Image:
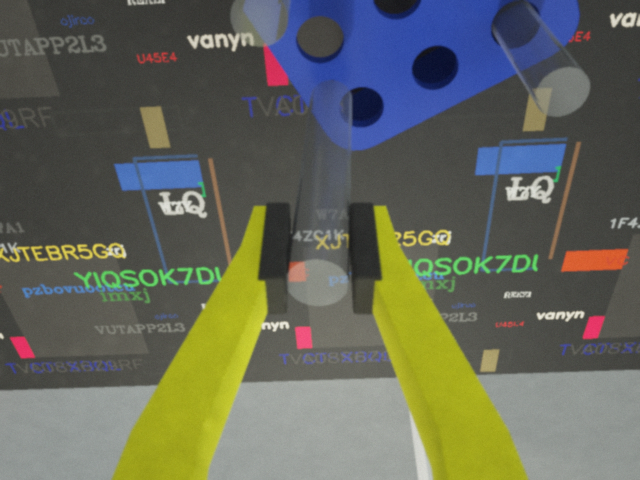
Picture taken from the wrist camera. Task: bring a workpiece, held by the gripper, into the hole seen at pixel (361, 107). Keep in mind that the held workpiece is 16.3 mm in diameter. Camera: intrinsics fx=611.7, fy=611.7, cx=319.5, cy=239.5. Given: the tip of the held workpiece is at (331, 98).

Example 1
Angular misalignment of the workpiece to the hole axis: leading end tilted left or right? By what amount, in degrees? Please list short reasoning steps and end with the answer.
Leading end at (331, 98)
50 mm back along its center line: (325, 168)
If it were straight, that would be at (333, 168)
The difference has a component of 7.4 px left
At about 3.08 px/mm, that's 7.4 / 3.08 = 2.4 mm
Its back end leans asin(2.4 / 50) = 3° that way, so its leading end points right
Final answer: Right, 3 deg
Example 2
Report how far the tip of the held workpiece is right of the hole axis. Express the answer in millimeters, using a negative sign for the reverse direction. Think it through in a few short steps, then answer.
Leading end at (331, 98), hole at (361, 107)
Gap along the axis ≈ 12.1 mm
Pushed straight in, it lands at (330, 85)
Its miss has a component of 29.1 px left
Scale that way ≈ 2.45 px/mm
Offset = 29.1 / 2.45 = 11.9 mm
Final answer: -11.9
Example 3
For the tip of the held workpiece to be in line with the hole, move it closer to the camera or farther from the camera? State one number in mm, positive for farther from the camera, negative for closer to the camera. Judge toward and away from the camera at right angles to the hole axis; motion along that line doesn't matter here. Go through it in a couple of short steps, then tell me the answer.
Leading end at (331, 98), hole at (361, 107)
Gap along the axis ≈ 12.1 mm
Pushed straight in, it lands at (330, 85)
Its miss has a component of 25.2 px closer to the camera
Scale that way ≈ 2.26 px/mm
Offset = 25.2 / 2.26 = 11.2 mm
Final answer: +11.2
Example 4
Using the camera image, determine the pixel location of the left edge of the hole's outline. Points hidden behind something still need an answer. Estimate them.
(339, 109)
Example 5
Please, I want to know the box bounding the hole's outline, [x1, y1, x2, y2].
[339, 87, 383, 127]
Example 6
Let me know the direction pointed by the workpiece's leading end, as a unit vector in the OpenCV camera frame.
[0.05, -0.63, 0.77]
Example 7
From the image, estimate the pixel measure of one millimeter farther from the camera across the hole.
2.2
